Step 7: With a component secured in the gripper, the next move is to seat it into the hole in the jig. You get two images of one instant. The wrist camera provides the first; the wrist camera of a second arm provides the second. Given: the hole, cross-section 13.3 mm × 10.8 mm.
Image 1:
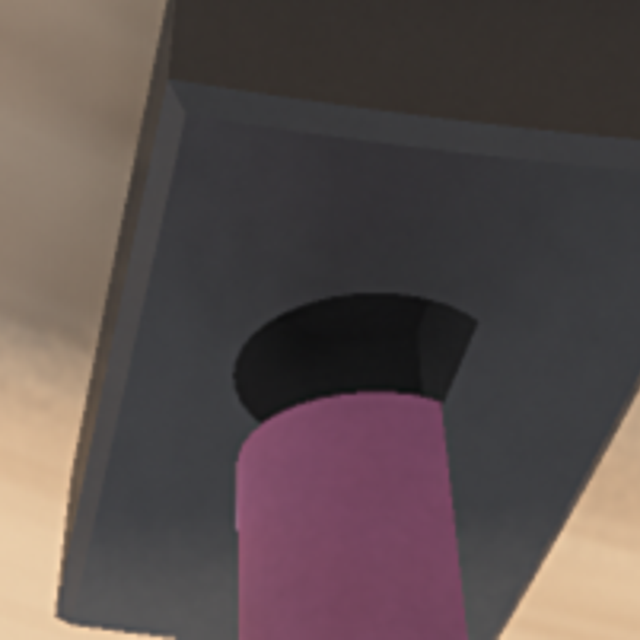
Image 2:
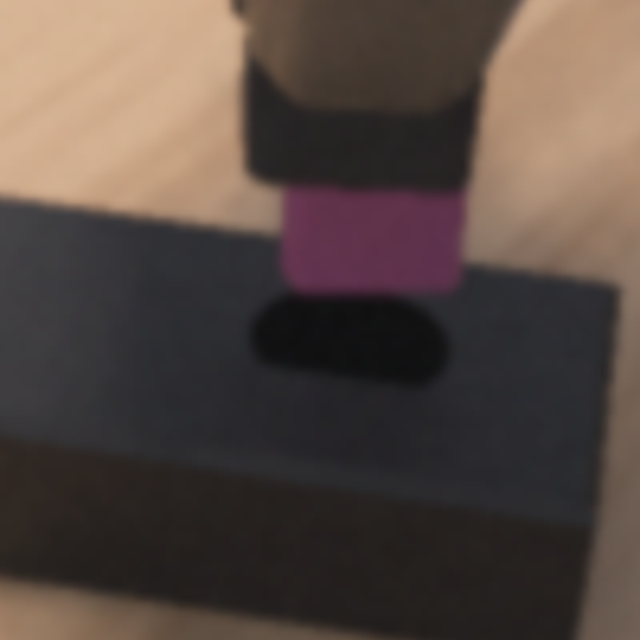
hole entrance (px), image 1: [369, 378]

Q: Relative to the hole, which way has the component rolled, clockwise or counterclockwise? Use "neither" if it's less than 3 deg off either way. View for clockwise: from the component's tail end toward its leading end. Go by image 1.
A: counterclockwise

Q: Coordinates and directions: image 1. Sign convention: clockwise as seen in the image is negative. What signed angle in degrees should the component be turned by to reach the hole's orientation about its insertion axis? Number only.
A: -12.4
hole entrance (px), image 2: [350, 341]
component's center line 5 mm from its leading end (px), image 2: [375, 196]
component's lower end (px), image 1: [364, 463]

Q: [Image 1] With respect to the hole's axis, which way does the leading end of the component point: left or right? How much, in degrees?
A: 1.4 deg left
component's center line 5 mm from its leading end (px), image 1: [371, 552]

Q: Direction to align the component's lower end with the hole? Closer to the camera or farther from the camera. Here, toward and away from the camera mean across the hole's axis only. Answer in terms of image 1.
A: farther
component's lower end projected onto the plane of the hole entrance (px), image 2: [362, 337]
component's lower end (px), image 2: [370, 261]
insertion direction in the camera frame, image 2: [-0.06, 0.81, 0.59]
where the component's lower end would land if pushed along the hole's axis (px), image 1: [360, 367]

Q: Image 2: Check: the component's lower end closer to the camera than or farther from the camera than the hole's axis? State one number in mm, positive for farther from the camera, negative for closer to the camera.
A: 0.5

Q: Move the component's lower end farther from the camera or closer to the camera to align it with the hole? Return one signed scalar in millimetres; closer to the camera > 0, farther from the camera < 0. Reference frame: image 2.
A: 0.5
